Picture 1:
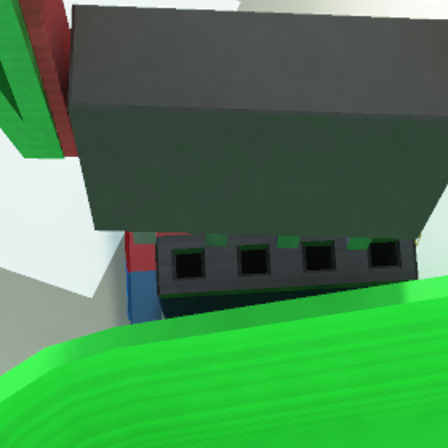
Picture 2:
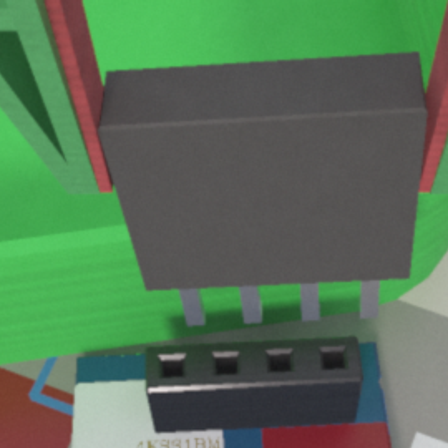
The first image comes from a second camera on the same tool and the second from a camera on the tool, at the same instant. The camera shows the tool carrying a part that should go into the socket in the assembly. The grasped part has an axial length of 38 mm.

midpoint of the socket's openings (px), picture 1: (286, 258)
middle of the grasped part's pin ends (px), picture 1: (251, 236)
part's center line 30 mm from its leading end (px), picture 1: (270, 111)
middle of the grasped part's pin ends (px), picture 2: (281, 314)
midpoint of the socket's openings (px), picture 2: (253, 362)
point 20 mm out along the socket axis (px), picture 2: (251, 276)
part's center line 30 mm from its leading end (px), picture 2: (266, 151)
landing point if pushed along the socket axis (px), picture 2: (280, 355)
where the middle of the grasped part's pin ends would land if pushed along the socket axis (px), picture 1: (253, 267)
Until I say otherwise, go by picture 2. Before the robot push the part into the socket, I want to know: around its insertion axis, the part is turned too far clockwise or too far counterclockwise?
Too far clockwise
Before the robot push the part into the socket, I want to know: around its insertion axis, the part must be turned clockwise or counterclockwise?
Counterclockwise
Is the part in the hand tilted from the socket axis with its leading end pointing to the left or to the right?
right
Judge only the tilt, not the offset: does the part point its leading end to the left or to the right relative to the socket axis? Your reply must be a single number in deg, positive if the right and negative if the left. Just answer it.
4.2
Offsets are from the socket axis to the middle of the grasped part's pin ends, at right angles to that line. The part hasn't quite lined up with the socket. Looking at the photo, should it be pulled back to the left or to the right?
It should be pulled back to the left.
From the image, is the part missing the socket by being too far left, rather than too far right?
No
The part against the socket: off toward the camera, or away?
away
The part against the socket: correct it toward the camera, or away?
toward the camera
